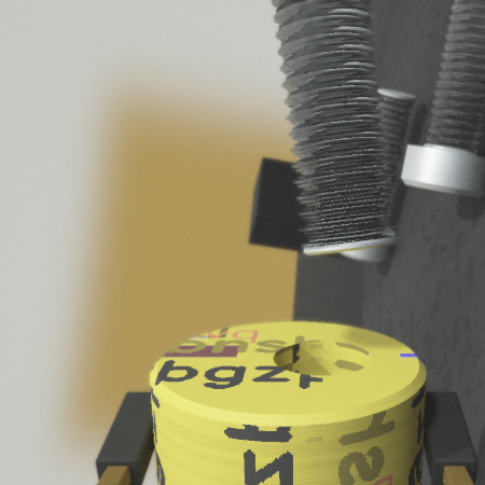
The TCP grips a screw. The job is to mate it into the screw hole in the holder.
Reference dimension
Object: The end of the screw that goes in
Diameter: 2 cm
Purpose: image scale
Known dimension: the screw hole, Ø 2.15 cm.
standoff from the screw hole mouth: 24.3 mm
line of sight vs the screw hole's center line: 70 deg
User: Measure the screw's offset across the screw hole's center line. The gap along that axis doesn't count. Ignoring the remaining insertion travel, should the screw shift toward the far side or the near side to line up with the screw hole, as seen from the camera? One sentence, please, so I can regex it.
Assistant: It should shift toward the far side.
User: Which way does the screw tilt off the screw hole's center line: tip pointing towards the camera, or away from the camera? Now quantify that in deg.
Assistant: towards, 10 deg
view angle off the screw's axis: 88 deg
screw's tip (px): (351, 249)
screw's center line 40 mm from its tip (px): (327, 46)
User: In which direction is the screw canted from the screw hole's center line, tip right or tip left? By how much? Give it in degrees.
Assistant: right, 7 deg
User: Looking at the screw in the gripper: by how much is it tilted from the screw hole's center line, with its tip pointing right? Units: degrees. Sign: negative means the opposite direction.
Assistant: 7
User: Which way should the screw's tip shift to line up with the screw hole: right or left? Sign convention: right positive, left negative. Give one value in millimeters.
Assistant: -5.9
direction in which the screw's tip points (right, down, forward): [0.12, 0.99, 0.11]
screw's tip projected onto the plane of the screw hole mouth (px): (349, 362)
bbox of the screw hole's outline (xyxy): [273, 341, 372, 375]
